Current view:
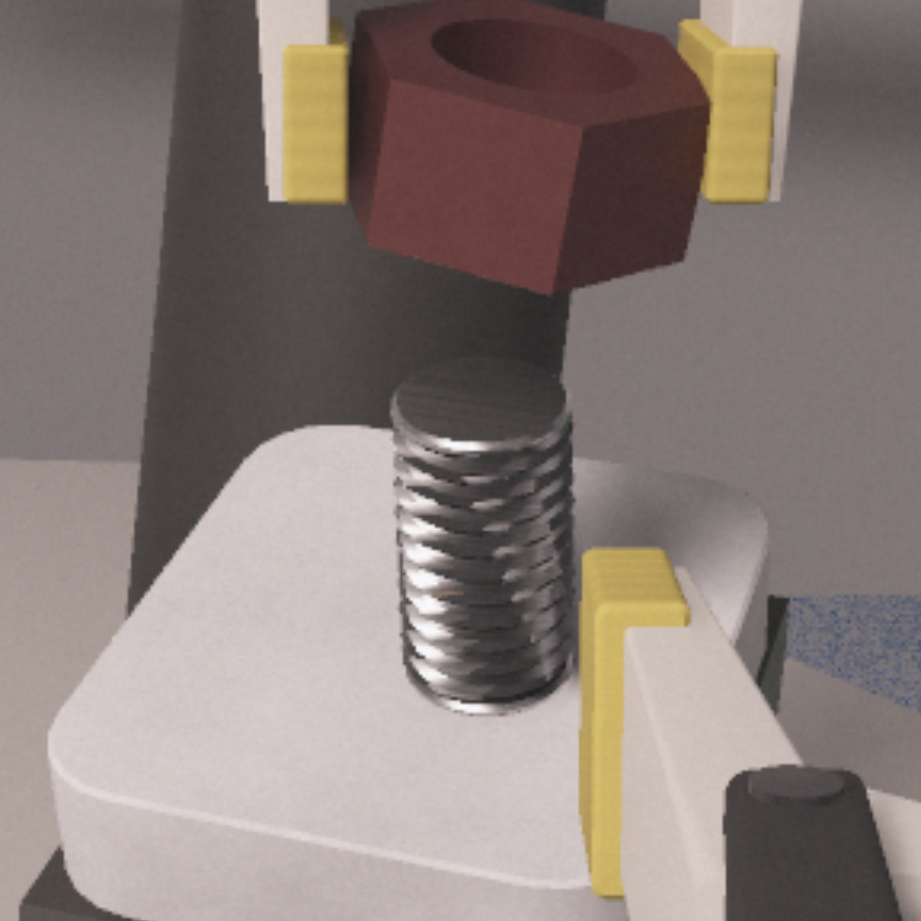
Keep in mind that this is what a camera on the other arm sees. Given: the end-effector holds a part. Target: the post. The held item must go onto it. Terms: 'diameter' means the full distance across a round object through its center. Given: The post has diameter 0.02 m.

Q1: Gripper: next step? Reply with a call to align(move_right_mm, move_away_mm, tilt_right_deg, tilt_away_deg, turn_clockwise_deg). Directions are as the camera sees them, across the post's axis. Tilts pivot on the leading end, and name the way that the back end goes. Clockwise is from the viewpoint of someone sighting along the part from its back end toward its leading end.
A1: align(-3.0, 2.1, -10, -3, 0)

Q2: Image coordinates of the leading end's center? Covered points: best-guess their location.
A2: (506, 216)

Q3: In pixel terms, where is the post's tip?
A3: (481, 397)

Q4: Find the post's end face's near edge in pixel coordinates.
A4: (482, 443)

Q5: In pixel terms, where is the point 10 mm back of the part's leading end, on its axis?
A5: (522, 123)

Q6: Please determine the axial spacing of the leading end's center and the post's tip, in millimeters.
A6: 22.4

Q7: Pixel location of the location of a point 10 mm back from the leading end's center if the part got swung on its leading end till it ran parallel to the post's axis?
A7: (504, 124)

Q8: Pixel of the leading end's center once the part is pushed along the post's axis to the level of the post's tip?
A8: (510, 407)
